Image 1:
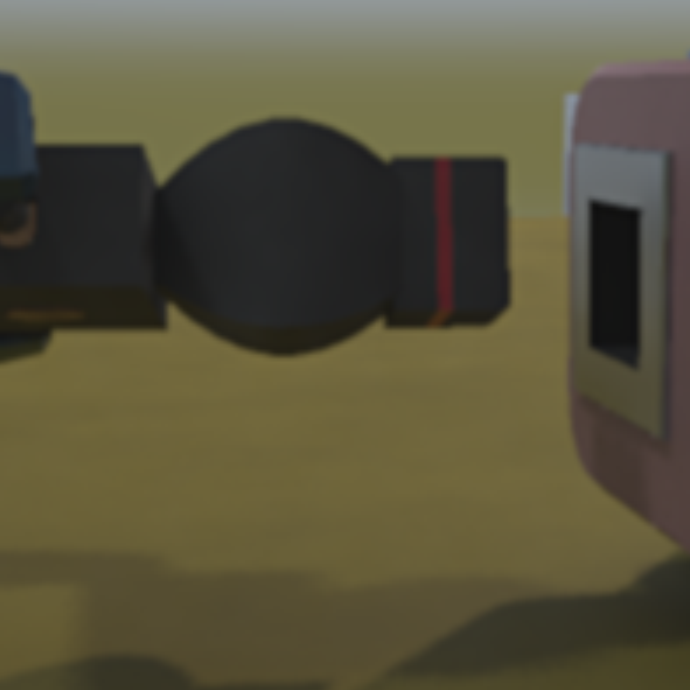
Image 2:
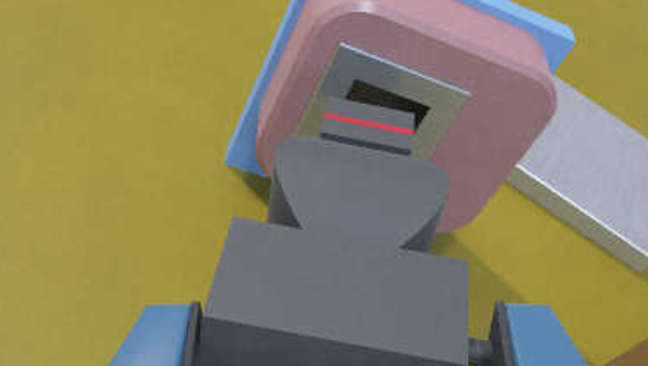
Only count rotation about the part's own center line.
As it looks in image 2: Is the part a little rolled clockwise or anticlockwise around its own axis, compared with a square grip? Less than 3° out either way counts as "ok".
clockwise

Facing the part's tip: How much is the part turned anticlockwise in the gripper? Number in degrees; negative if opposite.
9
